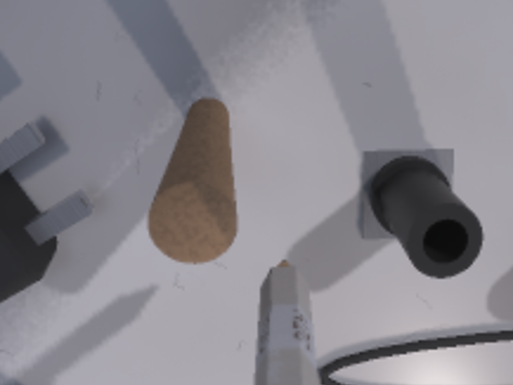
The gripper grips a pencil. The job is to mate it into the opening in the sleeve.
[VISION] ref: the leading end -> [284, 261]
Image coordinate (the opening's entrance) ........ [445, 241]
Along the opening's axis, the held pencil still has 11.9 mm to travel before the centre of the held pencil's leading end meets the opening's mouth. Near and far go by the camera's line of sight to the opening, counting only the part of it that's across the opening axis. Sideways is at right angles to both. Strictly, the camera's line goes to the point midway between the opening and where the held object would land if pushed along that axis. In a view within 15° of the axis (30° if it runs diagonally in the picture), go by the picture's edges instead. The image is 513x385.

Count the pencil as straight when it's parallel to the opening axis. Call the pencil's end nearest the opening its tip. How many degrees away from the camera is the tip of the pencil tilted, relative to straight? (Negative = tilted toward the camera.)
3°
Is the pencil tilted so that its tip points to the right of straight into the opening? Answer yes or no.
yes
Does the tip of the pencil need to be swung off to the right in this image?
No.
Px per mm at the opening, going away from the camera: 3.9
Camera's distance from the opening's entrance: 14.4 cm
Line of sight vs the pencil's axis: 22 degrees
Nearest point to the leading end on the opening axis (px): [461, 262]
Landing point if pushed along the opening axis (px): [280, 240]
